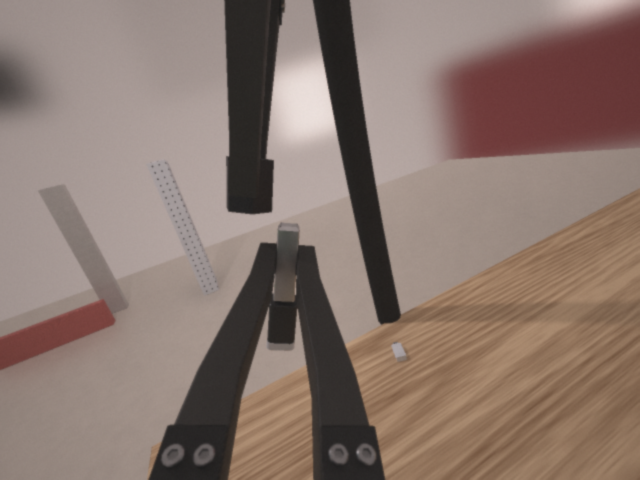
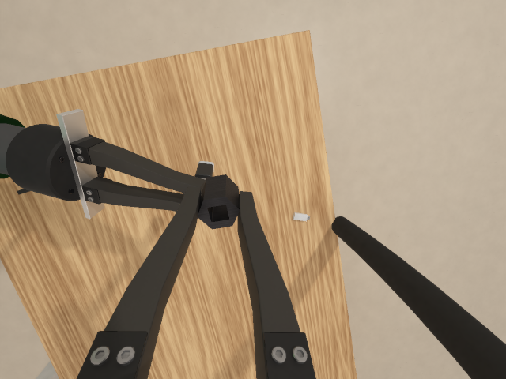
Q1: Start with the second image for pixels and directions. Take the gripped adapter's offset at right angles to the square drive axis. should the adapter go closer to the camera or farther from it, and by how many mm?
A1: farther from the camera, 27.0 mm
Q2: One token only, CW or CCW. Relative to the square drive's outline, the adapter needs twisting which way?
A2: CW
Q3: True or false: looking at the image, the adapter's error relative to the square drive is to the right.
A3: True
